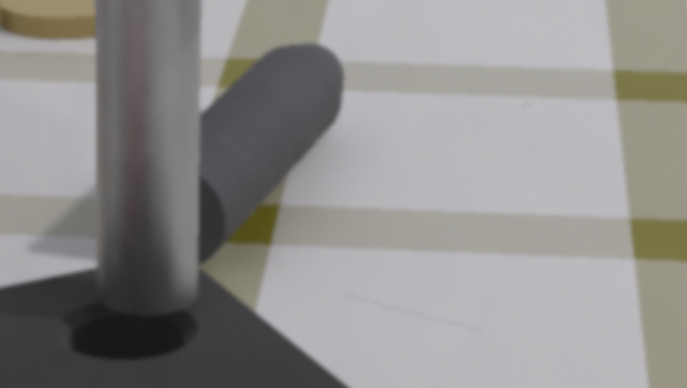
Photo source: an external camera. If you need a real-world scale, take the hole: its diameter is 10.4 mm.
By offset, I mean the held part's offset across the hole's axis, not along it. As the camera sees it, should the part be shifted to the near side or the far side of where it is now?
the near side
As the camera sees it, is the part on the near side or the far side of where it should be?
the far side
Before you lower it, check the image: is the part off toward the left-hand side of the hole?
No
